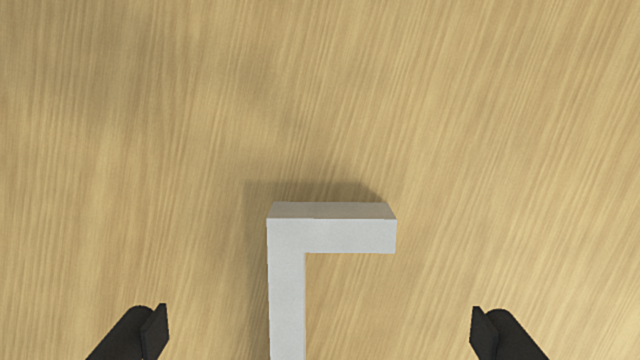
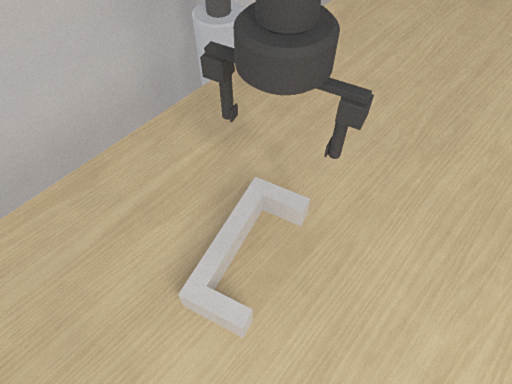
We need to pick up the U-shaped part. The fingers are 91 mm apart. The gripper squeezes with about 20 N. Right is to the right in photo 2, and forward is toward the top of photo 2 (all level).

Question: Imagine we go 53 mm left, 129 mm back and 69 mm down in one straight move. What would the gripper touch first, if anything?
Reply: Nothing
